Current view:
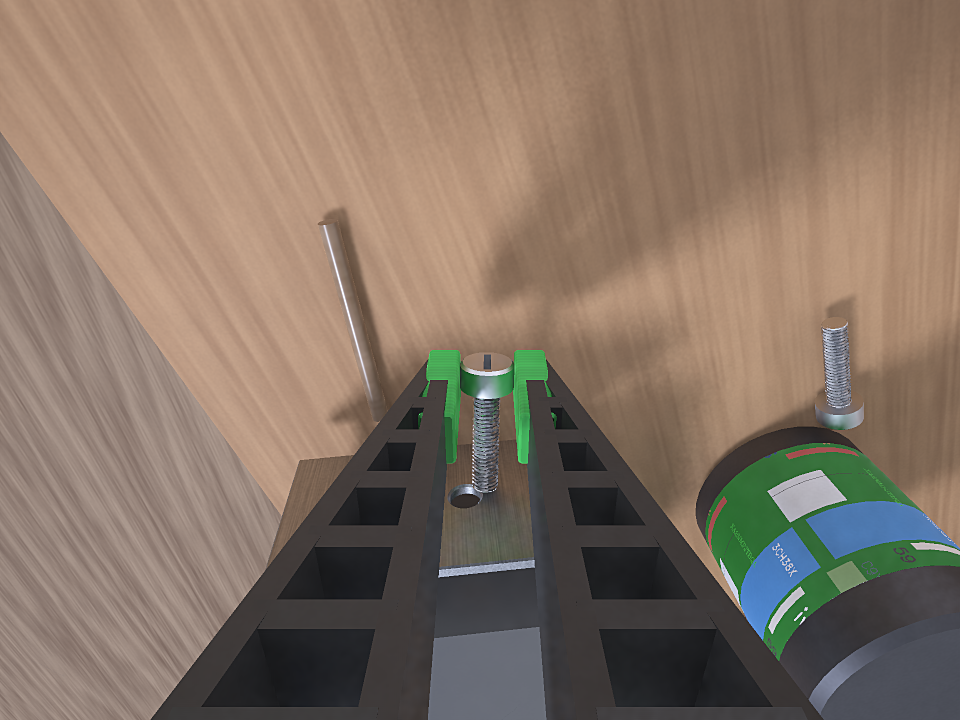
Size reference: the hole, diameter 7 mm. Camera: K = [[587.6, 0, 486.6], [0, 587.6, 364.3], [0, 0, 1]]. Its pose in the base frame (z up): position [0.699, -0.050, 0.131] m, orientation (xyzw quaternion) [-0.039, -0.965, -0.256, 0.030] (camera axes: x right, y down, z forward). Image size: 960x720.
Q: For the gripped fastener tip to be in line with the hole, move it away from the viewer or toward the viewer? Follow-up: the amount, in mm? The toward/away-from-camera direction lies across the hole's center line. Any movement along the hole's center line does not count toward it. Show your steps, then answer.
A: Leading end at (485, 485), hole at (465, 495)
Gap along the axis ≈ 0.5 mm
Pushed straight in, it lands at (485, 487)
Its miss has a component of 6.3 px away from the viewer
Scale that way ≈ 3.0 px/mm
Offset = 6.3 / 3.0 = 2.1 mm
So: Toward, 2.1 mm

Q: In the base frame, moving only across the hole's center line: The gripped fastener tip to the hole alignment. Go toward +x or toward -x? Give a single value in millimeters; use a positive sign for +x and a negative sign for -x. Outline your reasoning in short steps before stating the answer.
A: Move to the right ≈ -4.7 mm, along [-1.00, 0.00, 0.00]
Move away from the viewer ≈ -2.1 mm, along [0.00, 0.00, -1.00]
x: -4.7 × -1.0 + -2.1 × 0.0 = 4.7 mm
So: +4.7

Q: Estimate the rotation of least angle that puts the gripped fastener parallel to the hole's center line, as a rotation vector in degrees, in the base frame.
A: [-6, 0, 5]

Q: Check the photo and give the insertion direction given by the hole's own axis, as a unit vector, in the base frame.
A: [0.00, 1.00, 0.00]

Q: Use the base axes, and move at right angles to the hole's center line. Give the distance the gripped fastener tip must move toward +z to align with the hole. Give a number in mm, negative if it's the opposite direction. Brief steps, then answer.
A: Move to the right ≈ -4.7 mm, along [-1.00, 0.00, 0.00]
Move away from the viewer ≈ -2.1 mm, along [0.00, 0.00, -1.00]
z: -4.7 × 0.0 + -2.1 × -1.0 = 2.1 mm
So: +2.1

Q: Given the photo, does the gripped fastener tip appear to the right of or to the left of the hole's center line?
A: Right

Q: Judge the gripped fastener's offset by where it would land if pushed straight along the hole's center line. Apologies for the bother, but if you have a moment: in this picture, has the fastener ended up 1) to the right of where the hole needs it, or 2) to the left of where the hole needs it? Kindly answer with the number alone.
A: 1

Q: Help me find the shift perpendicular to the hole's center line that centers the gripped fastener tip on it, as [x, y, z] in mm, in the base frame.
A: [4.7, 0.0, 2.1]

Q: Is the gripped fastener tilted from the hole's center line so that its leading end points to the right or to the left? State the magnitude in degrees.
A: Left, 5°

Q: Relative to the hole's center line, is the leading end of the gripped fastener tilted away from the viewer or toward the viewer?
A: Toward

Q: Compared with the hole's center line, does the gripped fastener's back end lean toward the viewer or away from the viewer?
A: Away
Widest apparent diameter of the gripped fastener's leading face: 25 px
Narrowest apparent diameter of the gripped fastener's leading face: 15 px
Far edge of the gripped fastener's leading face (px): (484, 478)
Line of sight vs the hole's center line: 48°
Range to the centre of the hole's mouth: 13.6 cm
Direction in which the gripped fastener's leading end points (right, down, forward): [-0.02, 0.91, 0.40]
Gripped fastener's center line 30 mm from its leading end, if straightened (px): (476, 373)
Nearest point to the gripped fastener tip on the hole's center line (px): (464, 494)
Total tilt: 7°
